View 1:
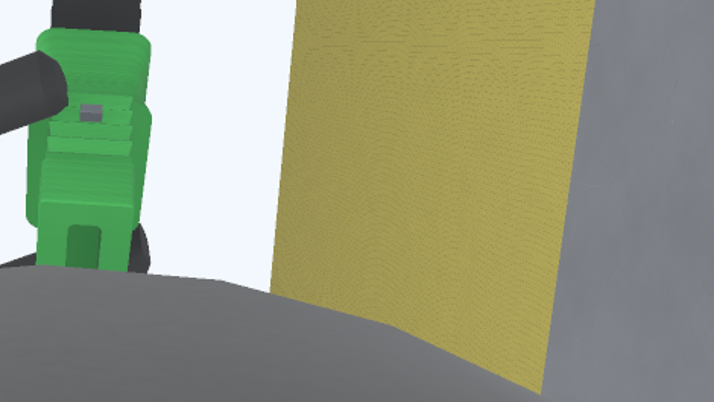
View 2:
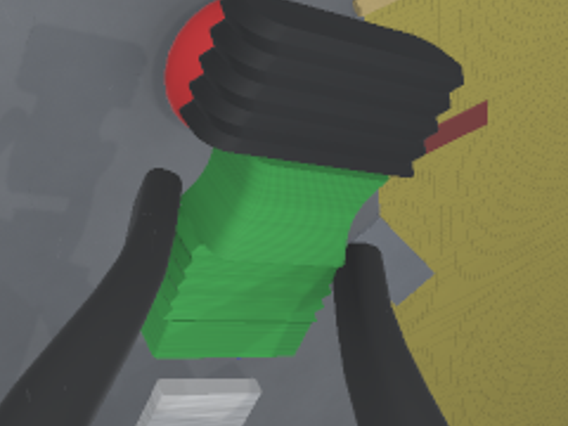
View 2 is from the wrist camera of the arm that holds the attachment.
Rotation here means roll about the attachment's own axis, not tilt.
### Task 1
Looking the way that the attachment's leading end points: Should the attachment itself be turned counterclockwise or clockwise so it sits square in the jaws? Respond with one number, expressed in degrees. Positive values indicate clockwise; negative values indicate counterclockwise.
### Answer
+25
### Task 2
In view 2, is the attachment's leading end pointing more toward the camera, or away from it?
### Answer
away
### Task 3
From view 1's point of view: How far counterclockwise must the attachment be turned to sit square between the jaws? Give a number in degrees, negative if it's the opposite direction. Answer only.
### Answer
+25
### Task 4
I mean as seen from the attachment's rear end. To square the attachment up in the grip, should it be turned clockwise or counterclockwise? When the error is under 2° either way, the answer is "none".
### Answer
clockwise
